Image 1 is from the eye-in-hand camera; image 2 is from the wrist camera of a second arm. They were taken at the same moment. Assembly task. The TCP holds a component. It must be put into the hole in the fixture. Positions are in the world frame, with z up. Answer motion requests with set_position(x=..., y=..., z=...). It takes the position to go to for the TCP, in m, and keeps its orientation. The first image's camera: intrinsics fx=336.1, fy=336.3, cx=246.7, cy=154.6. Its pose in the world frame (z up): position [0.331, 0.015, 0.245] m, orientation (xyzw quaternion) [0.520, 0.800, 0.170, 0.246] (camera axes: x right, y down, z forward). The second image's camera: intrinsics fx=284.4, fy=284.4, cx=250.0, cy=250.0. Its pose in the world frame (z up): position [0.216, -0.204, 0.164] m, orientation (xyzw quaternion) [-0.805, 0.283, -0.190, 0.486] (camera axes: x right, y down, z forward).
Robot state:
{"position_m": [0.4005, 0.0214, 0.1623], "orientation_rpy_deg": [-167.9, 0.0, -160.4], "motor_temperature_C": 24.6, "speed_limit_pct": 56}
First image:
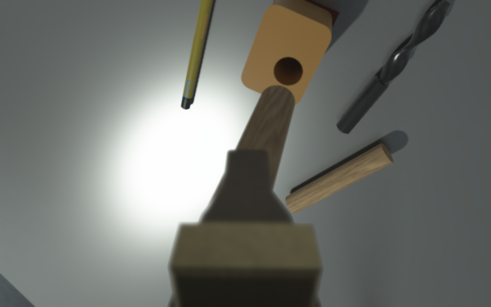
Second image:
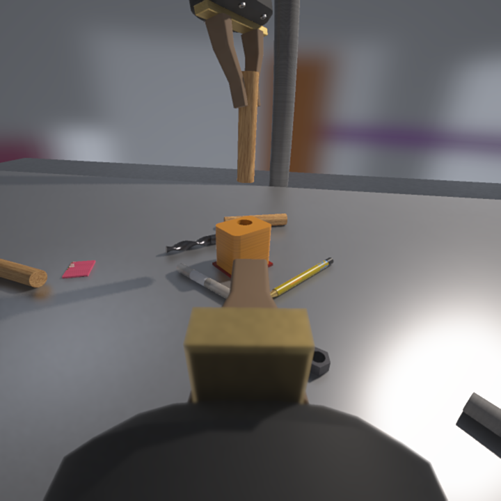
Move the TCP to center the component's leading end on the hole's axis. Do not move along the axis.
set_position(x=0.4004, y=0.0213, z=0.1623)
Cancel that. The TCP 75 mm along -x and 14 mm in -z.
set_position(x=0.3255, y=0.0214, z=0.1483)
